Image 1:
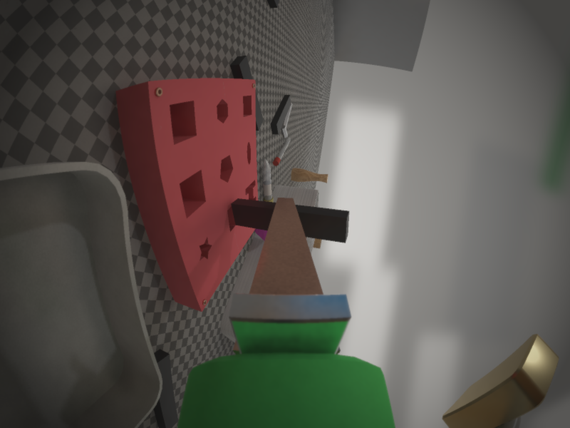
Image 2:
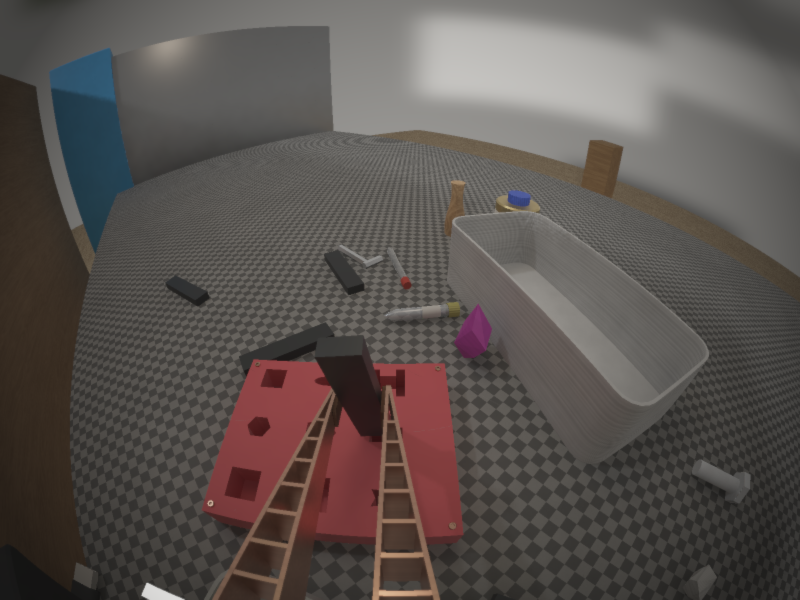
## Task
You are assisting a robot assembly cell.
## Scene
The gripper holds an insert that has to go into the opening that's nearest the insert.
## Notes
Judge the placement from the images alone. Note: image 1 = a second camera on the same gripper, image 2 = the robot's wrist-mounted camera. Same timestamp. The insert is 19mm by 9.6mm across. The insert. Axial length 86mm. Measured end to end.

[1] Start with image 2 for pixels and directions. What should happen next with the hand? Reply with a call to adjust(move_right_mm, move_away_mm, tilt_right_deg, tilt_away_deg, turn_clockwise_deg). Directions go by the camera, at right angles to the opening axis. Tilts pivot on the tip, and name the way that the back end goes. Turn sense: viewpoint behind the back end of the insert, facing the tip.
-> adjust(5.5, -2.3, 7, 8, 0)
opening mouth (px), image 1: [231, 218]
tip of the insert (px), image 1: [236, 211]
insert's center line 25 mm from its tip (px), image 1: [264, 215]
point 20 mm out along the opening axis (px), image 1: [254, 222]
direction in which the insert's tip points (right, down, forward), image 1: [-0.91, -0.12, 0.39]
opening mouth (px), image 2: [386, 434]
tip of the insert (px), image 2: [376, 428]
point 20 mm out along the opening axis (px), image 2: [384, 417]
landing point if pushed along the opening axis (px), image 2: [376, 432]
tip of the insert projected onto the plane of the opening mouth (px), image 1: [231, 211]
